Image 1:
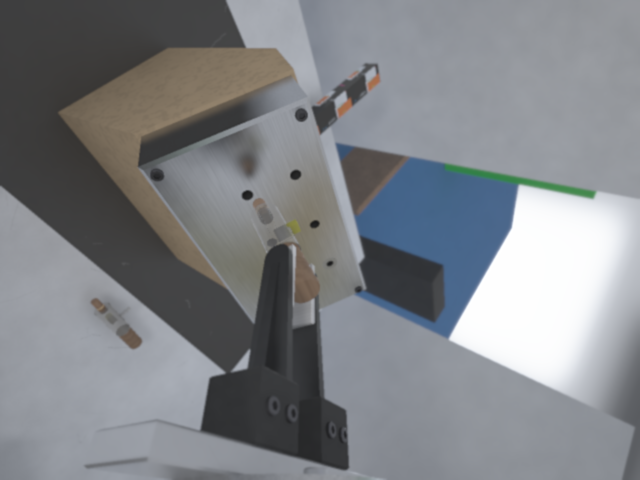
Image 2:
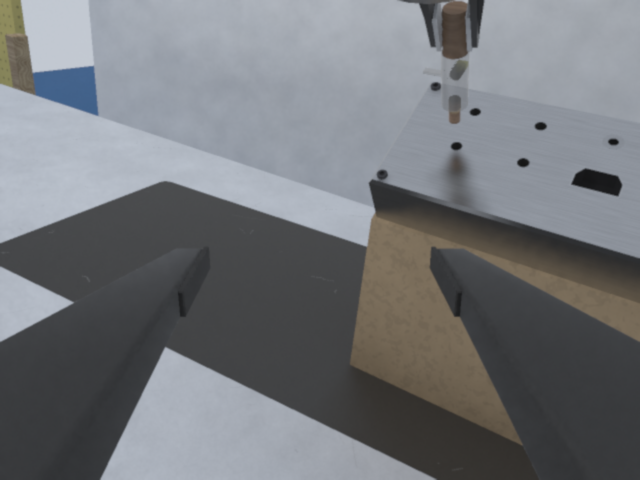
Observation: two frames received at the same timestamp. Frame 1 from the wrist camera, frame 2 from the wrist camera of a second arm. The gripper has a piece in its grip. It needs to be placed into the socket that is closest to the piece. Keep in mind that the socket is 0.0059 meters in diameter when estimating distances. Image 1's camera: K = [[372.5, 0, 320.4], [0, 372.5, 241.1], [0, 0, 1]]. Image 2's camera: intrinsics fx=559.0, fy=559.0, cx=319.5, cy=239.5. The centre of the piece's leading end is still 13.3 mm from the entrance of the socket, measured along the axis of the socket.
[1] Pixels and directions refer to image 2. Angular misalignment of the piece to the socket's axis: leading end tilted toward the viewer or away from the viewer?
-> toward
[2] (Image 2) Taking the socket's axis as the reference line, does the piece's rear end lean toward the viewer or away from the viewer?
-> away
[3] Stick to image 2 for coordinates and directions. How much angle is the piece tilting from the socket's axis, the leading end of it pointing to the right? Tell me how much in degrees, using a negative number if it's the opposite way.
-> -2
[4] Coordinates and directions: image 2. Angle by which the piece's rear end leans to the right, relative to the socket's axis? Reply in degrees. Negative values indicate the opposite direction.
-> 2
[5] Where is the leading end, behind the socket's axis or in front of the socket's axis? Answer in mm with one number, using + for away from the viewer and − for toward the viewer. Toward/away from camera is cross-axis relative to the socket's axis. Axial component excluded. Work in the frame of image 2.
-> 5
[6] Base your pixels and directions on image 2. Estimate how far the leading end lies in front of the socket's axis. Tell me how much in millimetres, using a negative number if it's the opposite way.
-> -5
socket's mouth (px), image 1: [247, 195]
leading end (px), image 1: [258, 203]
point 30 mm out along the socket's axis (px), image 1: [258, 233]
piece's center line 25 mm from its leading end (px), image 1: [275, 234]
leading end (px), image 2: [454, 120]
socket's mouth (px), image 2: [456, 146]
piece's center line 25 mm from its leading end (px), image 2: [454, 77]
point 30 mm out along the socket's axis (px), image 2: [455, 102]
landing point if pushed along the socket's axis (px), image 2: [455, 139]
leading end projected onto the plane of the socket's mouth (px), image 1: [253, 187]
